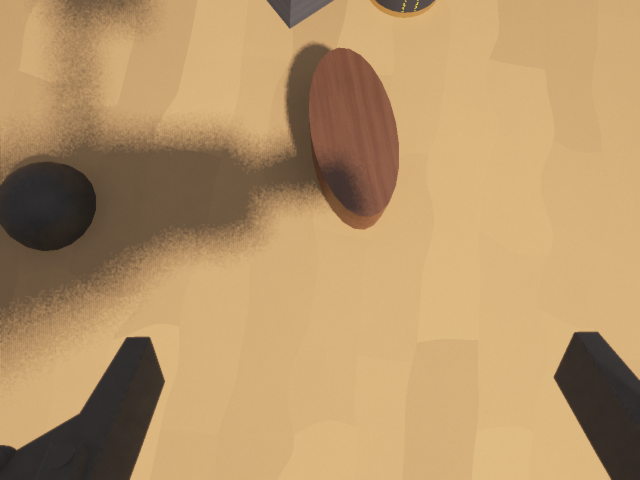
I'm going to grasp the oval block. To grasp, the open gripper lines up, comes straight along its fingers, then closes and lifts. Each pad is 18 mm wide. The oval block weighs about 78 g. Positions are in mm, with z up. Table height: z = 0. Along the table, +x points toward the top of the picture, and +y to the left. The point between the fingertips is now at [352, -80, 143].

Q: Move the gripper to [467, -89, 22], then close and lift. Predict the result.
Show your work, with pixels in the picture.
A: Open fingertips: [266, 139] and [443, 137]
Their height above the table: 22 mm
Way in: clear.
The fingers overlap it by 24 mm from their tips.
Width at the pads: 49 mm
Once gripped, the pads press on it head-on.
Weight: about 78 g
Center of mass: [351, 141]
The pads can hold that.
Answer: It's held firmly, and lifts cleanly.
